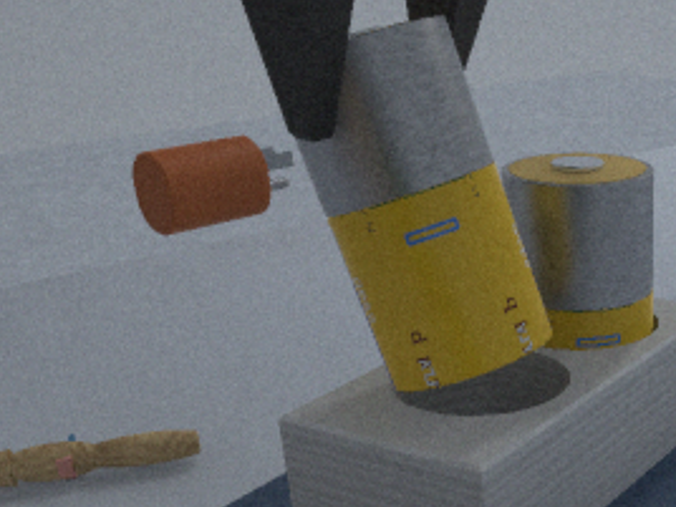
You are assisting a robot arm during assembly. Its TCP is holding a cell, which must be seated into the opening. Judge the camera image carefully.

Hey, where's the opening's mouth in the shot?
x=481, y=379
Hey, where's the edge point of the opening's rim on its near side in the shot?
x=484, y=415
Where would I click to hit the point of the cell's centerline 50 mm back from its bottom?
x=379, y=104
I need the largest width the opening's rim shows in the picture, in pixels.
178 px
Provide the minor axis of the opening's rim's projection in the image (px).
67 px
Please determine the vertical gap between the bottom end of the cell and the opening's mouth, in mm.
5.7 mm
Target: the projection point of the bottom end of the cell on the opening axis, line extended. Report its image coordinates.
x=480, y=352
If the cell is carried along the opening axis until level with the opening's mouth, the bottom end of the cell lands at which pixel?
x=475, y=386
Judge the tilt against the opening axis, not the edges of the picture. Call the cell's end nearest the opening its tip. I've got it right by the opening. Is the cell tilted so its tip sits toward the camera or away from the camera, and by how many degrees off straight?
Tip toward the camera, 10°
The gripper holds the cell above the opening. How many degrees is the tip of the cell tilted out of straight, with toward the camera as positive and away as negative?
+10°
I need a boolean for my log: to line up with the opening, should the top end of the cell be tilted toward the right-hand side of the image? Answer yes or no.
yes
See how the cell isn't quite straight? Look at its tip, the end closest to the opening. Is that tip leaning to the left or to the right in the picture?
Right
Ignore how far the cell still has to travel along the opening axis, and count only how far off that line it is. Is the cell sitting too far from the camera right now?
No
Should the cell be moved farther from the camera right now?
Yes
